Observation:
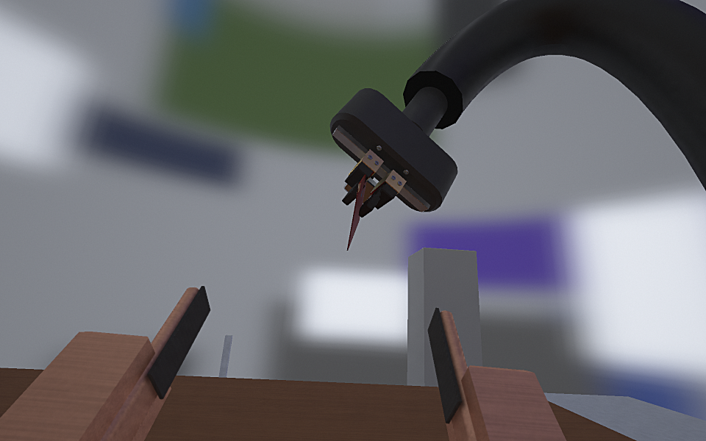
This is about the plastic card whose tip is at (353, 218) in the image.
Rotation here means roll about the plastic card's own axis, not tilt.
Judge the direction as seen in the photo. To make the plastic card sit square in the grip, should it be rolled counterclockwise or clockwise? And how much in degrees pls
Clockwise, 31°
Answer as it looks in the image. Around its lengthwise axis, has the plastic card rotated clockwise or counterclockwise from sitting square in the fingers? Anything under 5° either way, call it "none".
Counterclockwise
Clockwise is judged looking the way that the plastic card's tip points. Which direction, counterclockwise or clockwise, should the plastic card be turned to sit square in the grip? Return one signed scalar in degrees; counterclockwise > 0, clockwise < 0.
+31
